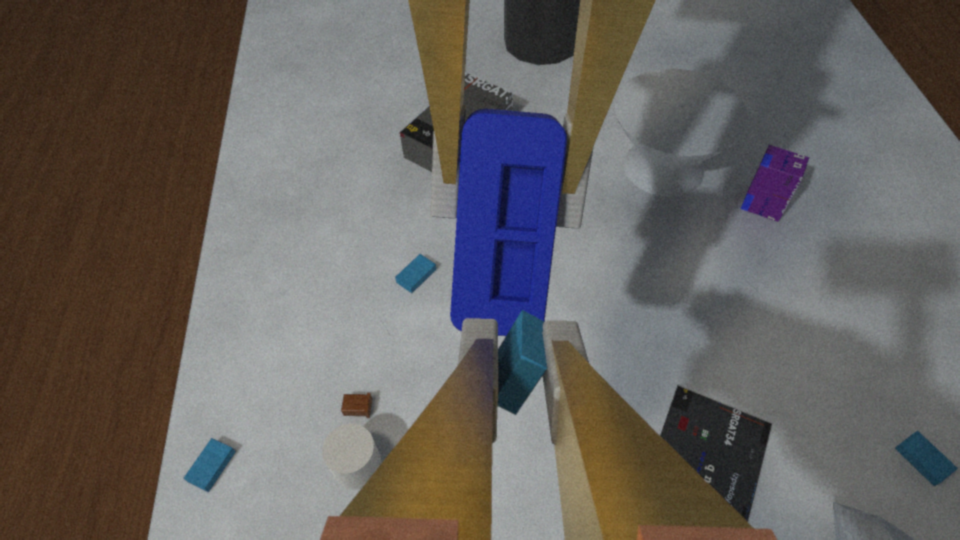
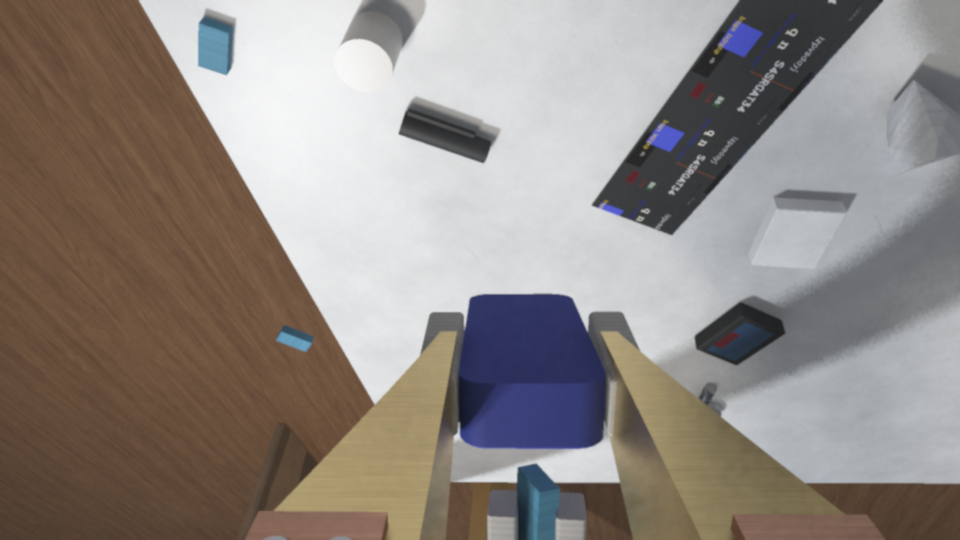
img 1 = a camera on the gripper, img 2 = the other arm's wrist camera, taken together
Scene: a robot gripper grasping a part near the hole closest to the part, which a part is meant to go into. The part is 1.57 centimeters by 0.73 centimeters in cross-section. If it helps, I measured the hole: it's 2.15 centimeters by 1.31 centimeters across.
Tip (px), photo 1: x=519, y=336
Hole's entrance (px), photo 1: x=513, y=273
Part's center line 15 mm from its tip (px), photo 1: x=519, y=362
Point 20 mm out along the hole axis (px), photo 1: x=515, y=294
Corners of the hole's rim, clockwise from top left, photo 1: x=497, y=241, x=535, y=244, x=529, y=303, x=491, y=300
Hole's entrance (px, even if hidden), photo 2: x=536, y=365
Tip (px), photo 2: x=538, y=476
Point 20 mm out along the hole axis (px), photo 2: x=535, y=425
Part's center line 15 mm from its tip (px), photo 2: x=535, y=517
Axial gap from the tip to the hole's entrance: 40 mm
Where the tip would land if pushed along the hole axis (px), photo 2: x=539, y=359
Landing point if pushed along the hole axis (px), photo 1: x=515, y=286
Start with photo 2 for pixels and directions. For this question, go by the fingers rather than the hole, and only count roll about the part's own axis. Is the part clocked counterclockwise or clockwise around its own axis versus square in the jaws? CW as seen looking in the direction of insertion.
Clockwise
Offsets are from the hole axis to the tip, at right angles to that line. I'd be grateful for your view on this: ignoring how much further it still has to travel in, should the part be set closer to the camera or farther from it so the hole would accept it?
closer
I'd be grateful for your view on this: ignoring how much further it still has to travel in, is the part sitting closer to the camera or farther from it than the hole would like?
farther
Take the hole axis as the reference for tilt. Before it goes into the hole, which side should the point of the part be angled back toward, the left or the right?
It should be angled back toward the left.
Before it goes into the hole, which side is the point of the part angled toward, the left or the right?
It's angled toward the right.
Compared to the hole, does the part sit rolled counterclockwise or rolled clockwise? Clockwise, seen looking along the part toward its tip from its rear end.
Clockwise
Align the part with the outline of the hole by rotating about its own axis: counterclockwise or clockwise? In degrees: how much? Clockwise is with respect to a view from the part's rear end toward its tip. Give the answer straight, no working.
24 deg counterclockwise
